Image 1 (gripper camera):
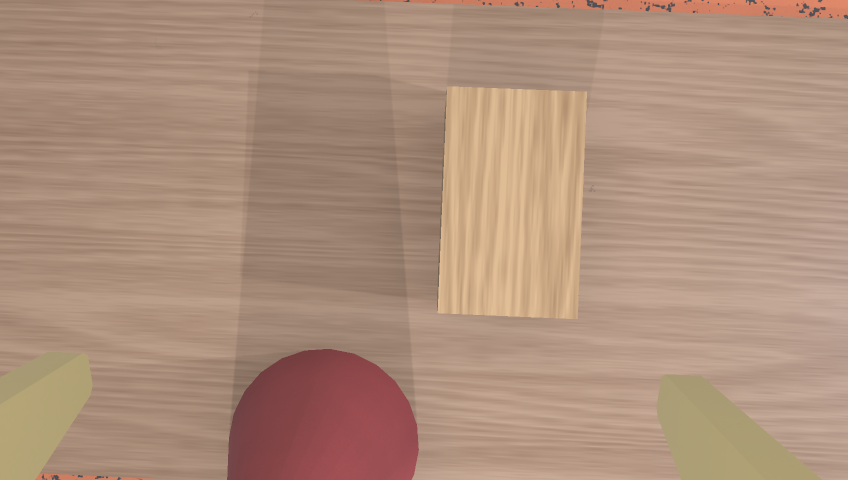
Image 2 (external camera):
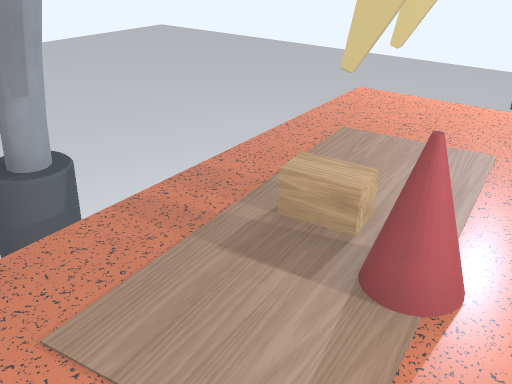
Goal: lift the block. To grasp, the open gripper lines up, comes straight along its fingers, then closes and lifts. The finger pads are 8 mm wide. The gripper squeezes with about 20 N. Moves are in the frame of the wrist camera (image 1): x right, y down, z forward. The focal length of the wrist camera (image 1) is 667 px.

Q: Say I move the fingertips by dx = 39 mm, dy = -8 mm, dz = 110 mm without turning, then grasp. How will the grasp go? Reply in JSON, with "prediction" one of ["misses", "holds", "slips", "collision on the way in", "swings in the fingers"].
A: {"prediction": "misses"}

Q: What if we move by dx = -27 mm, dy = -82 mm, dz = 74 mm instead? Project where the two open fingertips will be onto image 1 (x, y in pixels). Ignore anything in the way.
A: [125, 44] and [478, 55]

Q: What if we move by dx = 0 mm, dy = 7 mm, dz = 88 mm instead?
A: [229, 337] and [560, 349]
